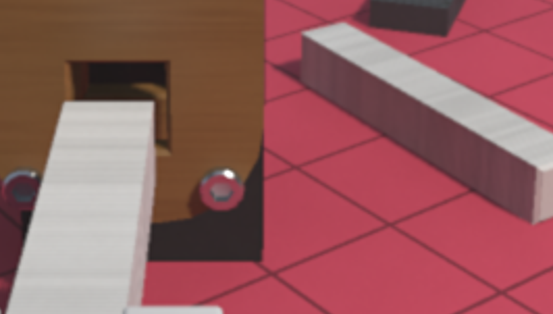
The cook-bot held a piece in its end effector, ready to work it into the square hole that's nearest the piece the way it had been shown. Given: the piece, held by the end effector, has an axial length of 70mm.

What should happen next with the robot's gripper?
It's lined up and straight, so slide it straight in.

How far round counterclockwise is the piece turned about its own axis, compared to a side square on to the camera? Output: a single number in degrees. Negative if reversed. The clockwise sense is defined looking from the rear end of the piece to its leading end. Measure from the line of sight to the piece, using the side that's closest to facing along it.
11

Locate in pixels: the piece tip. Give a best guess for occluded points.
x=110, y=139

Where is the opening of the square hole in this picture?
x=118, y=108

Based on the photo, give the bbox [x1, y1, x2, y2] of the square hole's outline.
[68, 64, 166, 151]

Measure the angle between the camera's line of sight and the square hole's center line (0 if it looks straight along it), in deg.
26 deg

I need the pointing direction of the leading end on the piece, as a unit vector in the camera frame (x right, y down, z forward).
[0.00, -0.31, 0.95]

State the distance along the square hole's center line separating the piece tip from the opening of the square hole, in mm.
8.6 mm
